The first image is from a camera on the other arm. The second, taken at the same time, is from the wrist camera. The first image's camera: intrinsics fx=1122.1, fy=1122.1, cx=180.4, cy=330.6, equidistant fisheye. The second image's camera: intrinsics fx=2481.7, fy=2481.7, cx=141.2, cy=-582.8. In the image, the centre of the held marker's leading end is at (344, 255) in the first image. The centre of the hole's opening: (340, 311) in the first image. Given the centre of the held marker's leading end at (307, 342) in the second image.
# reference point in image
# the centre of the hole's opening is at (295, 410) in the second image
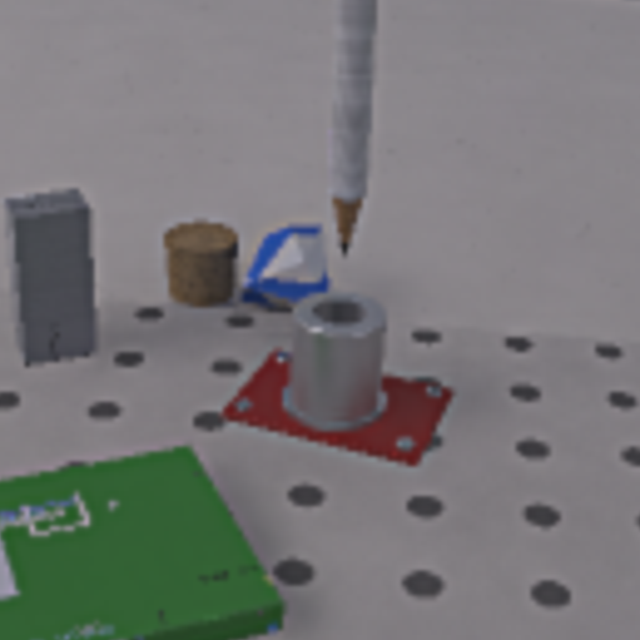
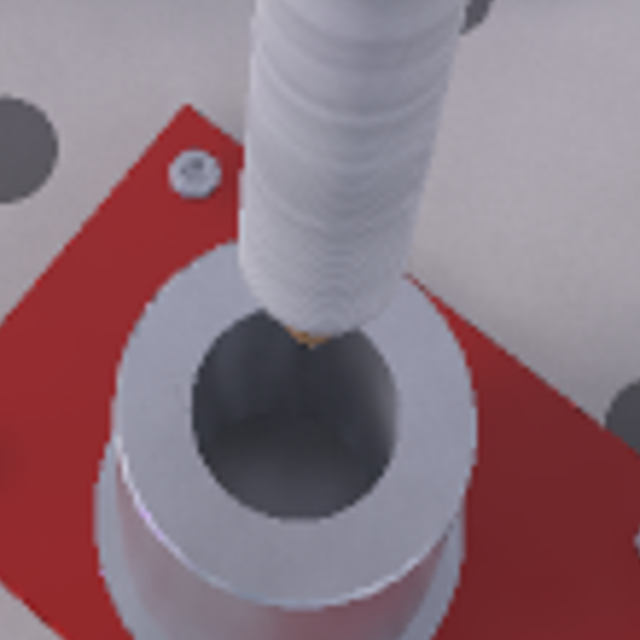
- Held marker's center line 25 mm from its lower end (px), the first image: (348, 175)
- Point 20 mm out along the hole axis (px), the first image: (343, 251)
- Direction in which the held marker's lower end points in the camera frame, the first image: [0.01, 0.88, 0.48]
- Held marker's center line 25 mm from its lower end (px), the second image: (326, 219)
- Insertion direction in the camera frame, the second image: [0.00, 0.61, 0.79]
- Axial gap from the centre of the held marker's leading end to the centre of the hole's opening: 19.1 mm
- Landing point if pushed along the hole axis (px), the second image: (295, 420)
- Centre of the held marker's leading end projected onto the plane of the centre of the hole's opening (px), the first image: (340, 312)
